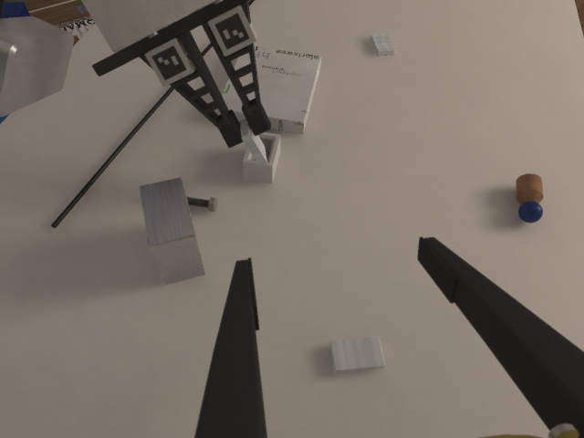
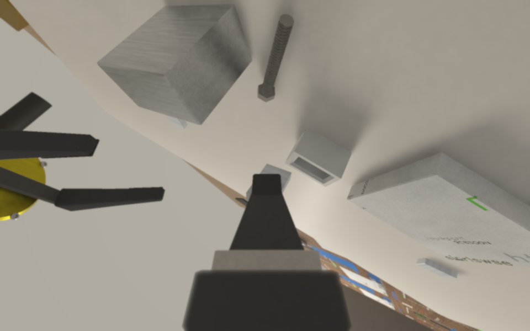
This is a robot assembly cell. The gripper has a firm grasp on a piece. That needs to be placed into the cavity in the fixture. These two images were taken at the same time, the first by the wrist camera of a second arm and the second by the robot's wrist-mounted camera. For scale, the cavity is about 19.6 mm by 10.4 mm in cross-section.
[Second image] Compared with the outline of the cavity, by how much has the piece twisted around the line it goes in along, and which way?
Anticlockwise, 18°.
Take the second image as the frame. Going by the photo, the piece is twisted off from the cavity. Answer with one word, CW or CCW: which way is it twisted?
CCW
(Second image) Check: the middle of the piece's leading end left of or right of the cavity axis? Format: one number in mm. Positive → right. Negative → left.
-15
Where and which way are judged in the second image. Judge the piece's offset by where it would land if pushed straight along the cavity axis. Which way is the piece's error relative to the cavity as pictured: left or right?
Left
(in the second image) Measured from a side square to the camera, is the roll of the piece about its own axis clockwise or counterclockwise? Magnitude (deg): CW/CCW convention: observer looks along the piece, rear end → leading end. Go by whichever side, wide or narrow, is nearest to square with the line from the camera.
16 deg counterclockwise
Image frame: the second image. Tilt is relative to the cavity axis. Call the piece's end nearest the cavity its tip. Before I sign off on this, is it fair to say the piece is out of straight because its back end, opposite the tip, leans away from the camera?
No
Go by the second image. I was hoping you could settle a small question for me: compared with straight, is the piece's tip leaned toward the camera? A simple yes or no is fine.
No
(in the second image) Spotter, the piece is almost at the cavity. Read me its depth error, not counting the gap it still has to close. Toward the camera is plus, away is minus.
-1 mm
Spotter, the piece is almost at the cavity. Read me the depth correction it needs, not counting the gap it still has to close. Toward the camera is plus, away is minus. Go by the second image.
+1 mm
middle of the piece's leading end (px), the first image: (262, 156)
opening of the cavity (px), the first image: (262, 147)
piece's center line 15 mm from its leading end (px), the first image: (251, 138)
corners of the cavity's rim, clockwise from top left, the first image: (257, 135), (273, 137), (267, 160), (250, 158)
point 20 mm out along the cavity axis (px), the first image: (261, 123)
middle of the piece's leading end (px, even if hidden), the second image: (278, 170)
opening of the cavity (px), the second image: (310, 170)
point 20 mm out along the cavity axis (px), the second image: (295, 202)
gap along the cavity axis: 8 mm
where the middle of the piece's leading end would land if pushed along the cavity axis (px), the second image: (285, 158)
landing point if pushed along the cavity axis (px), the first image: (262, 166)
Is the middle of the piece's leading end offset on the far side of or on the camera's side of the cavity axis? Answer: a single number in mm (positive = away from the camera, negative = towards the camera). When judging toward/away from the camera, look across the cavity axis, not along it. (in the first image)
-15
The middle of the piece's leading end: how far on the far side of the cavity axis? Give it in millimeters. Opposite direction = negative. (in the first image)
-15
